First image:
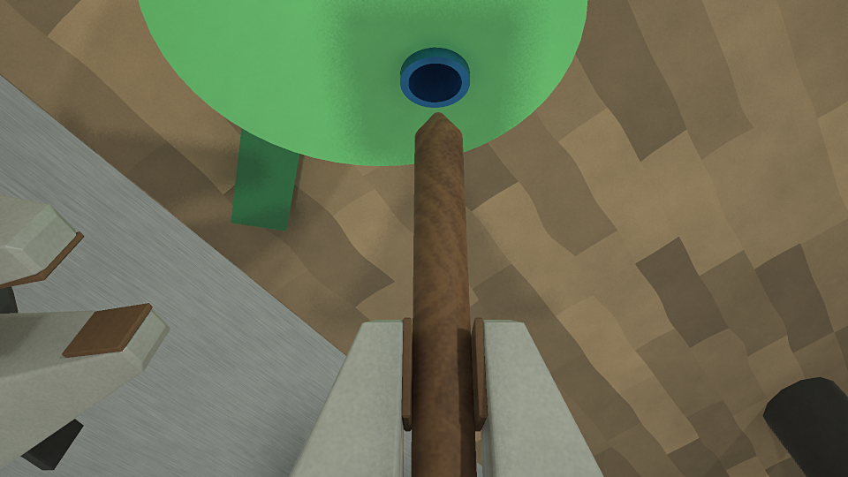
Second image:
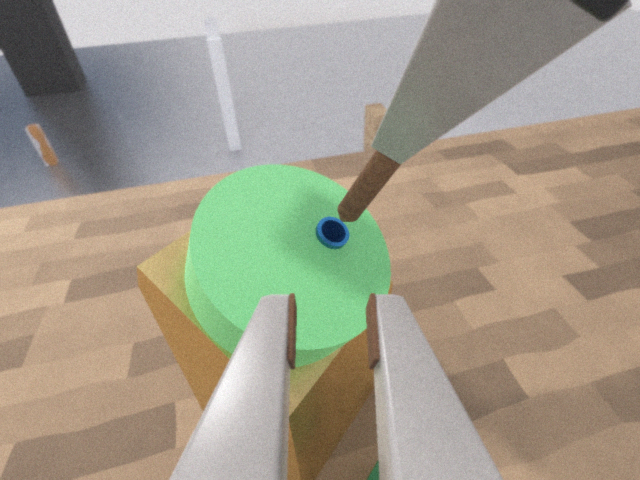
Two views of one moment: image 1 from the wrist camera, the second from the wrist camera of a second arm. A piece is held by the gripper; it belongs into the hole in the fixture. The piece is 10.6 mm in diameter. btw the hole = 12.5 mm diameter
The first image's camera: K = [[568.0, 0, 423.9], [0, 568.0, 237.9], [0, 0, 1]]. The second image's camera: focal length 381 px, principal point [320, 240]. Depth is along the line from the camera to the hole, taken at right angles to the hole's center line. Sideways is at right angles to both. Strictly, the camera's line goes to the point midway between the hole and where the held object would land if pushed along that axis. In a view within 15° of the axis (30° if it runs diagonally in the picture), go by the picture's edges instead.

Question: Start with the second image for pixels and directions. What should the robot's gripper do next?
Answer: It's lined up and straight, so guide it straight in.
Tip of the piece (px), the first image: [438, 116]
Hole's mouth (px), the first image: [435, 83]
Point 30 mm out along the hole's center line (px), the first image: [436, 190]
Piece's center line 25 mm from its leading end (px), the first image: [439, 209]
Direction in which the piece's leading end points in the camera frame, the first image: [0.00, -0.87, 0.49]
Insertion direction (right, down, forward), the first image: [0.00, -0.87, 0.49]
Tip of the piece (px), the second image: [342, 219]
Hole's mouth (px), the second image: [333, 231]
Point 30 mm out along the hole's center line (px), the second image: [361, 193]
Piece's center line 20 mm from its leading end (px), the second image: [361, 193]
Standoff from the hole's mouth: 10 mm
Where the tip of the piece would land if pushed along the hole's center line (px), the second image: [334, 230]
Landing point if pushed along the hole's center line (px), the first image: [437, 84]
